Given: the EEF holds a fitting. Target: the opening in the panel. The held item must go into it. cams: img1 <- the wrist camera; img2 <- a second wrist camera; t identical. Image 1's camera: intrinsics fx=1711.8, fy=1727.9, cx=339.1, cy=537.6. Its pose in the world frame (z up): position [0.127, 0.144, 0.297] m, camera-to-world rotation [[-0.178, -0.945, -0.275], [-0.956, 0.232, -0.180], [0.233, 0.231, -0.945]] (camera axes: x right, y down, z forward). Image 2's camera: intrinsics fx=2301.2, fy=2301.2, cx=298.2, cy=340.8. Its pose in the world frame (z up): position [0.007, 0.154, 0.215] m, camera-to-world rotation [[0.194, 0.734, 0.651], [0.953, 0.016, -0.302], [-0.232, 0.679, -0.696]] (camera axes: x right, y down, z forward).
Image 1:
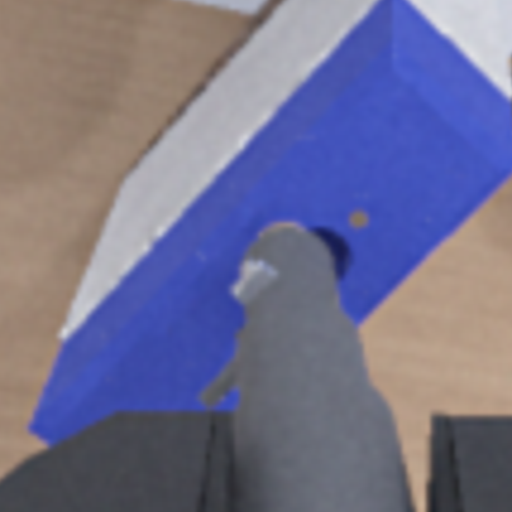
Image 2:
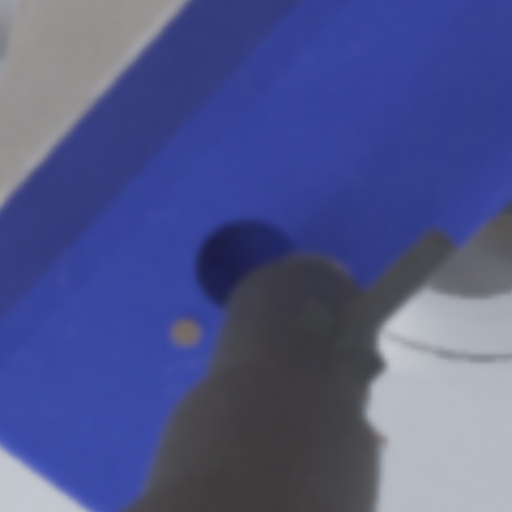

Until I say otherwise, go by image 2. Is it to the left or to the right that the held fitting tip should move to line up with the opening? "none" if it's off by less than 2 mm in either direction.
Left
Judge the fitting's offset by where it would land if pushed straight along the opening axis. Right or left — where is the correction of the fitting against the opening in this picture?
Left
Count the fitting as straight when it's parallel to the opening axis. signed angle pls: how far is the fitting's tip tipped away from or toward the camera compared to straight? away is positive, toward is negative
+4°
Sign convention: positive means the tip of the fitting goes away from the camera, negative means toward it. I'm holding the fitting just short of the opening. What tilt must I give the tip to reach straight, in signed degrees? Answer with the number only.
-4
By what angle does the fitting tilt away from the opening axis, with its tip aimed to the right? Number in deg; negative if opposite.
7
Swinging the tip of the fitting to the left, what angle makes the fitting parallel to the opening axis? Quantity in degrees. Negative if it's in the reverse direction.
7
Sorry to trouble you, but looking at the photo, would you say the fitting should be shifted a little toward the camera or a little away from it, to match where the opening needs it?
toward
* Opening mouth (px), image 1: (320, 257)
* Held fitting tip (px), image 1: (283, 247)
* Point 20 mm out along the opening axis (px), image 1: (313, 328)
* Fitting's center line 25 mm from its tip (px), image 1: (299, 353)
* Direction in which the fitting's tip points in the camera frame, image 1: [-0.09, -0.56, 0.82]
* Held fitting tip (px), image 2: (309, 296)
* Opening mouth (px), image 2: (247, 267)
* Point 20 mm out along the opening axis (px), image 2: (249, 411)
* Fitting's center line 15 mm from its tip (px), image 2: (287, 389)
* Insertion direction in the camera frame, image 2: [-0.03, -0.46, 0.89]
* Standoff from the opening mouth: 1.3 mm
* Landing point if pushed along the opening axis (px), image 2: (308, 287)
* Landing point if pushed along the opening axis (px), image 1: (284, 243)
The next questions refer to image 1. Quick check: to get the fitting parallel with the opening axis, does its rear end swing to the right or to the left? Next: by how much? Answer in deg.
7 degrees left
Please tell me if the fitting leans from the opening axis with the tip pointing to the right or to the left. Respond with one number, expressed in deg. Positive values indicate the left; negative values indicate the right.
7
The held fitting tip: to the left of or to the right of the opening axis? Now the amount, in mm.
4.3 mm left
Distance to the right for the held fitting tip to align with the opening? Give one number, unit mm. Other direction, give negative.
4.3
